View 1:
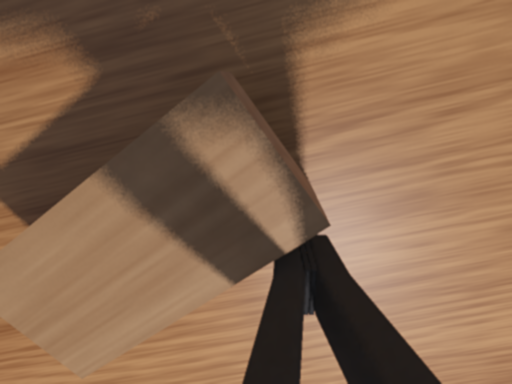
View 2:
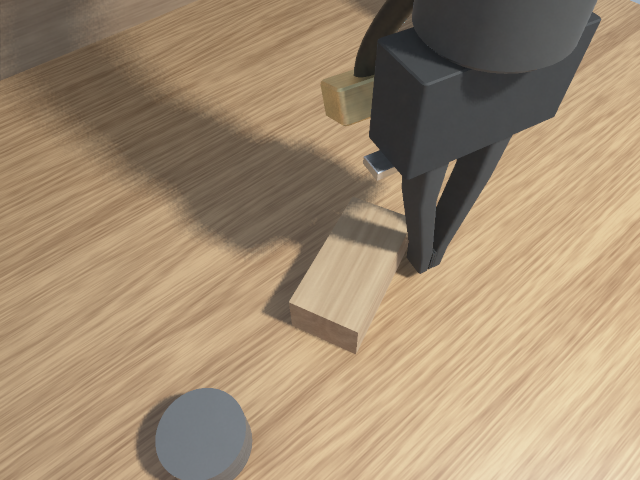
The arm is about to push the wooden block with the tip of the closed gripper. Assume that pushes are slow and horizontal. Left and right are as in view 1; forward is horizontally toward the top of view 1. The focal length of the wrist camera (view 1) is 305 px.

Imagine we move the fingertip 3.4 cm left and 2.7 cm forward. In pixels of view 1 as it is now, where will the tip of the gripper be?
(203, 186)

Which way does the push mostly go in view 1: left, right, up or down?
left

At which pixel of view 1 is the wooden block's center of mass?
(155, 228)

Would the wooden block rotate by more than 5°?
Yes.

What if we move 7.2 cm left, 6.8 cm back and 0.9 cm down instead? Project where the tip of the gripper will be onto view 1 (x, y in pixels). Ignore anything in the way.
(137, 369)
